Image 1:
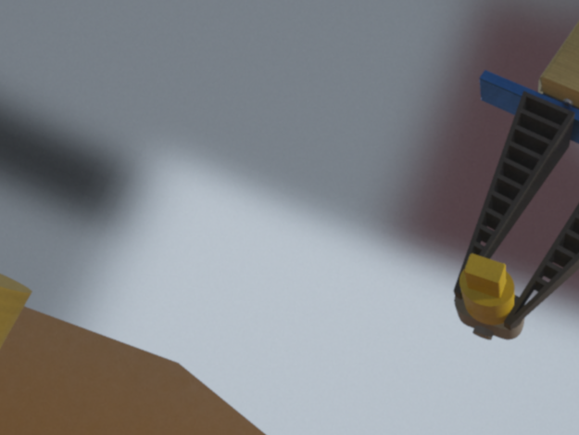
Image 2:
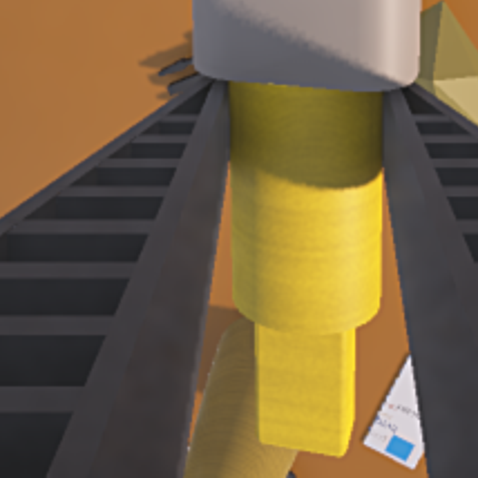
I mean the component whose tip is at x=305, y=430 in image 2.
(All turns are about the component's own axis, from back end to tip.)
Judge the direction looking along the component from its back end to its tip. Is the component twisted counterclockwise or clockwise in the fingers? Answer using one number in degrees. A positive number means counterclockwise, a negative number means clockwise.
-13.0
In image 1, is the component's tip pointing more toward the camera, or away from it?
toward
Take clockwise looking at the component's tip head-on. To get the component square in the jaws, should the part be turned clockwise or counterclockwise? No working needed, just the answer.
clockwise
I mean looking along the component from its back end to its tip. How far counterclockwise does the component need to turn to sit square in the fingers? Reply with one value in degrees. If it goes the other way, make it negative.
13.0
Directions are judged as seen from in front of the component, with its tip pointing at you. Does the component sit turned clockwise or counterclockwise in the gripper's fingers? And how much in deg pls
counterclockwise, 13.0°
